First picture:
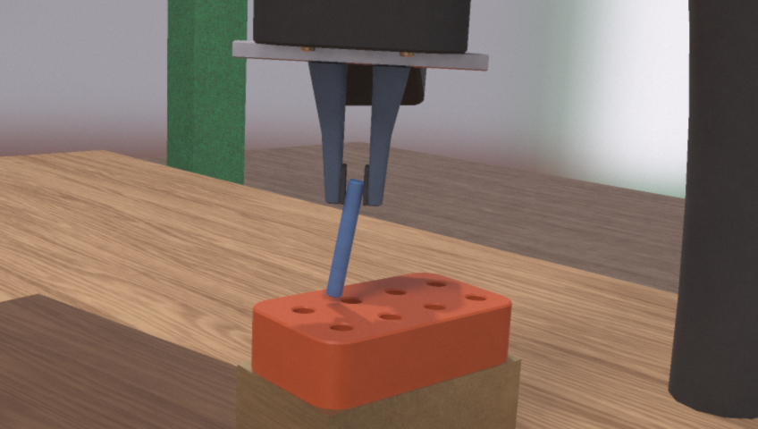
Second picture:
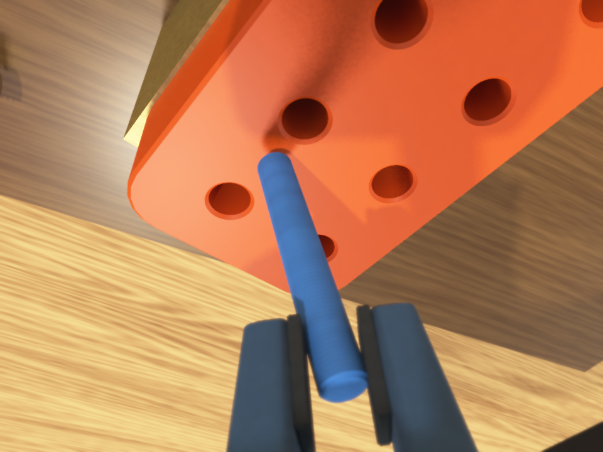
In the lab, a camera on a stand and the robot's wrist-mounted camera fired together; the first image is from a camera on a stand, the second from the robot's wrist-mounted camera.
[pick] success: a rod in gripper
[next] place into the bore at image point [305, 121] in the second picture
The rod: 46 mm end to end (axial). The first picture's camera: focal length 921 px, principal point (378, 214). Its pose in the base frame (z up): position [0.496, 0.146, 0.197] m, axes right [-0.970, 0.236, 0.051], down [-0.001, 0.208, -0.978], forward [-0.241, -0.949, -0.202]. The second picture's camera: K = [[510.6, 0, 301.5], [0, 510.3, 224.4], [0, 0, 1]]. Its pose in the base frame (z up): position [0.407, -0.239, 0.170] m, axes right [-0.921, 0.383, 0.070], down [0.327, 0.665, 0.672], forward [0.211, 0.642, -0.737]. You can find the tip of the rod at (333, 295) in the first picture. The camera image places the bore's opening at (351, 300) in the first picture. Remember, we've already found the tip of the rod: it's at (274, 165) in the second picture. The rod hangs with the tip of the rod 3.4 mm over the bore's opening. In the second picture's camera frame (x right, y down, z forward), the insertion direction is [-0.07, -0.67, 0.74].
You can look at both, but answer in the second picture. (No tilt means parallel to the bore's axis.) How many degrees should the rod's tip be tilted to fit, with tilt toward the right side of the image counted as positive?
9°
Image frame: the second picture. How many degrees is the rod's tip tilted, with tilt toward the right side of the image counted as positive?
-9°
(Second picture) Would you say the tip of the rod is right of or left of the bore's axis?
left
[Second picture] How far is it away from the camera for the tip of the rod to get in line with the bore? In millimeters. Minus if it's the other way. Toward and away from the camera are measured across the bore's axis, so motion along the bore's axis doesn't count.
-6
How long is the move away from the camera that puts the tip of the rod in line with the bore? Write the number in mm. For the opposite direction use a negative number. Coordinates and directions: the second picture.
-6
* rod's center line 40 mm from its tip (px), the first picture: (353, 195)
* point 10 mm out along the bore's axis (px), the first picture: (352, 275)
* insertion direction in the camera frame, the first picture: [-0.05, 0.98, 0.20]
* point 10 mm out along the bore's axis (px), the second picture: (309, 153)
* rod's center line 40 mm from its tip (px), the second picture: (332, 348)
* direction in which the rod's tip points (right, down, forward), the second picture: [-0.22, -0.65, 0.72]
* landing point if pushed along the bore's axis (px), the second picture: (273, 154)
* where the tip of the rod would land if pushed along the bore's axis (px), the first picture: (333, 303)
